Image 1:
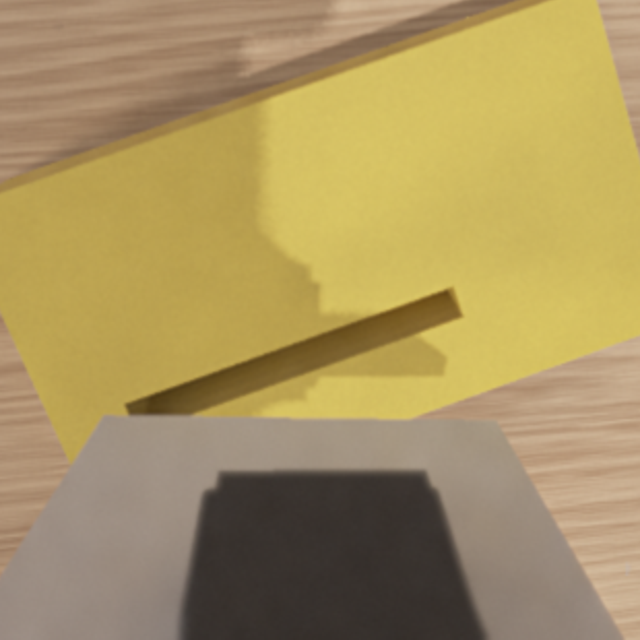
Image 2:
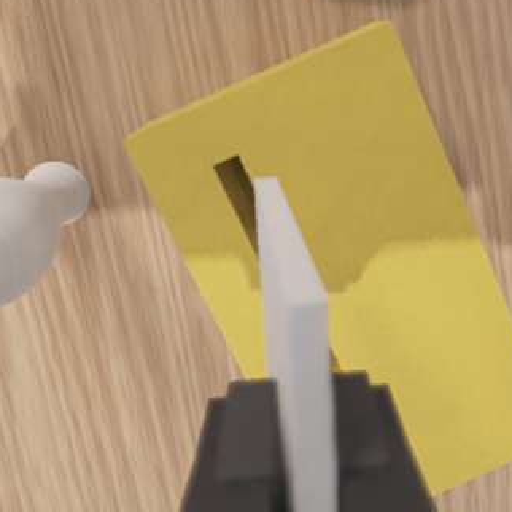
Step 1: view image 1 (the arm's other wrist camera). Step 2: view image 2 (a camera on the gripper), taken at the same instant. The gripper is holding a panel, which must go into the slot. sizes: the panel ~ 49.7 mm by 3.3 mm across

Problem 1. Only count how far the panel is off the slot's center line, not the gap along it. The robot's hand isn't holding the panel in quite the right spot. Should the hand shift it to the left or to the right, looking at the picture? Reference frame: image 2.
It should shift it to the right.

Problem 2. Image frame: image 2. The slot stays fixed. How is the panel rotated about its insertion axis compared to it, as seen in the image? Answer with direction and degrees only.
clockwise 21.3 degrees

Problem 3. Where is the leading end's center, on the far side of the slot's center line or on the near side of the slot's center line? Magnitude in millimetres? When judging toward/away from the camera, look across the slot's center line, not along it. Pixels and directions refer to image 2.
far side, 0.8 mm

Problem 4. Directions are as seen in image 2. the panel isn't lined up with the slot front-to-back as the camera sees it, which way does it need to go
forward, toward the camera

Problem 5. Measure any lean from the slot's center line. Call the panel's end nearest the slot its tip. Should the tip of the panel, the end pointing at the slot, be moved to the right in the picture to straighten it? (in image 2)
Yes

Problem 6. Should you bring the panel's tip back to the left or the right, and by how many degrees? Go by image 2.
The right, 5.5°

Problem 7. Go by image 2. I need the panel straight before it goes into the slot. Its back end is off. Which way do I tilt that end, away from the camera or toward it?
Away from the camera.
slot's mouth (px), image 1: [295, 360]
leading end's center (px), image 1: [302, 429]
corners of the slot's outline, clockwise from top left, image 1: [123, 403], [453, 285], [464, 317], [137, 434]
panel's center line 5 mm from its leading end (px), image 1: [301, 448]
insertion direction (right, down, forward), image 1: [-0.08, -0.17, 0.98]
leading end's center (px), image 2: [274, 326]
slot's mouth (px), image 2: [283, 279]
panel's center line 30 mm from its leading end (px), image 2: [297, 450]
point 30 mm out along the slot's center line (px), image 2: [284, 370]
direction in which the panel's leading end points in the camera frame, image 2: [-0.17, -0.14, 0.98]
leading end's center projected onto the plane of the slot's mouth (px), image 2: [274, 283]
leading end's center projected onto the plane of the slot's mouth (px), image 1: [299, 370]
